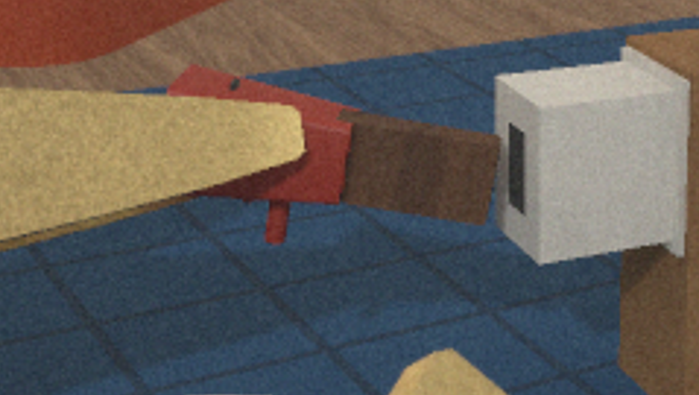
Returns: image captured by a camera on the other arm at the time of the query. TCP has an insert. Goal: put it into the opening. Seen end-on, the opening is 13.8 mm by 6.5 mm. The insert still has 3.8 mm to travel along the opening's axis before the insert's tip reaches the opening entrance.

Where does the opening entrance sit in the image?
[516, 168]
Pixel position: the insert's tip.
[493, 180]
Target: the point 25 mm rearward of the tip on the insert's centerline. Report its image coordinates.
[333, 154]
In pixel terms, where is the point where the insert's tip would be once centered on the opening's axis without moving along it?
[493, 172]
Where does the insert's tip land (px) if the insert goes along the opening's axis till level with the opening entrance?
[516, 177]
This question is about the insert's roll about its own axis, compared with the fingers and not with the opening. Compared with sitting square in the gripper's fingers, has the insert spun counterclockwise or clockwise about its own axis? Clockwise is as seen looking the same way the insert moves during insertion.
Clockwise
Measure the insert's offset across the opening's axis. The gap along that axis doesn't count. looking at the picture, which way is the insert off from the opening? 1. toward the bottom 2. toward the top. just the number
1
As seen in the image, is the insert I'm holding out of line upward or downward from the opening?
downward
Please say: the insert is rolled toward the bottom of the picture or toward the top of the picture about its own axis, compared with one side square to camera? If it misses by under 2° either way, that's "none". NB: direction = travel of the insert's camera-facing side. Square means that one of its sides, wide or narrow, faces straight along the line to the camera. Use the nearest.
Down
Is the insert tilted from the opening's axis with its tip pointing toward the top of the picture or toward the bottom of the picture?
Down
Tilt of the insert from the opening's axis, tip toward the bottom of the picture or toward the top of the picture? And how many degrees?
Down, 18.2°
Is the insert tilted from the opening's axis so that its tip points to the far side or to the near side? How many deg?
Near side, 21.6°
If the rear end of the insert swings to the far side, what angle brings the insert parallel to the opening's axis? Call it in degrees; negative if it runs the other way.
-21.6
